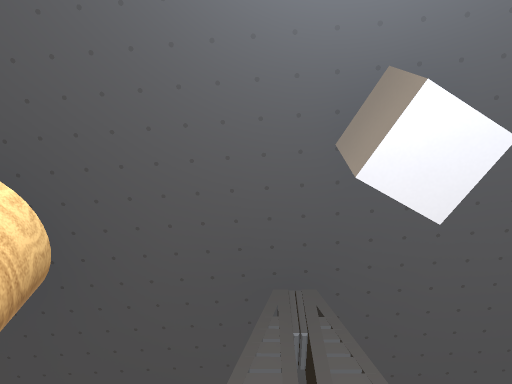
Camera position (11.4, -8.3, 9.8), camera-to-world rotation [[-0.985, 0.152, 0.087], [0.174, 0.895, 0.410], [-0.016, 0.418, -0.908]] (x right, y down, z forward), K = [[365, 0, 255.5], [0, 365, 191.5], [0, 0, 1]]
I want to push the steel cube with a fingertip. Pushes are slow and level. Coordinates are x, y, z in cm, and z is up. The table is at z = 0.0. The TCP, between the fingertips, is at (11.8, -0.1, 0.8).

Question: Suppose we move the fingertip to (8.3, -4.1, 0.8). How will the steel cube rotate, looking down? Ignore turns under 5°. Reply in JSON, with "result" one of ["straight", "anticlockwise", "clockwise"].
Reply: {"result": "anticlockwise"}

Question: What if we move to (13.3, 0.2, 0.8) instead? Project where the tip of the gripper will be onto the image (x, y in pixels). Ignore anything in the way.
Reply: (247, 320)

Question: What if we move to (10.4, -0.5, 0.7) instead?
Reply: (337, 288)

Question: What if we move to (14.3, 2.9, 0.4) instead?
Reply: (235, 370)
